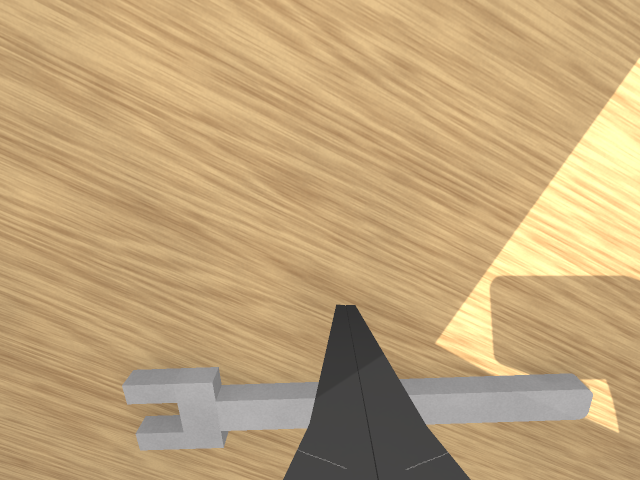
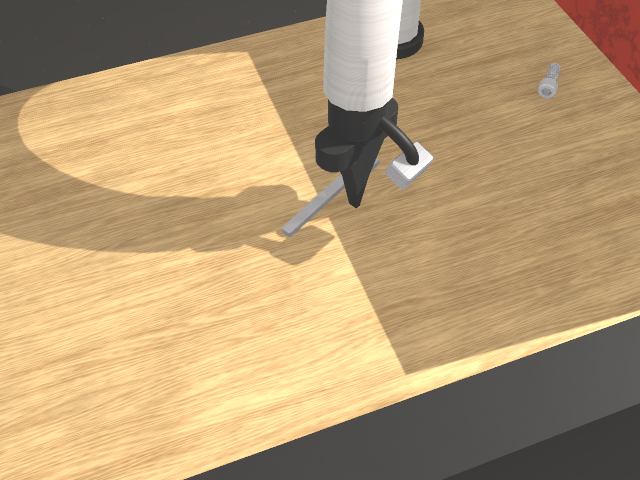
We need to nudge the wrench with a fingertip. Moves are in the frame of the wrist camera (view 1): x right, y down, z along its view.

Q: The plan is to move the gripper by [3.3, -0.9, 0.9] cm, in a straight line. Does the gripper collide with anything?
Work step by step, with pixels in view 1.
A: Path of the gripper's tip: [344, 318] to [433, 287]
Height above the table: 0.4 cm to -0.8 cm
After 1.3 cm, a finger hits the table at [381, 294].
Answer: Yes

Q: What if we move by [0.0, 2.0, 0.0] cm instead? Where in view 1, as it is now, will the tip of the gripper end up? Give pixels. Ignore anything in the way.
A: [344, 378]

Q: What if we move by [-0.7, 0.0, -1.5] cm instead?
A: [322, 330]
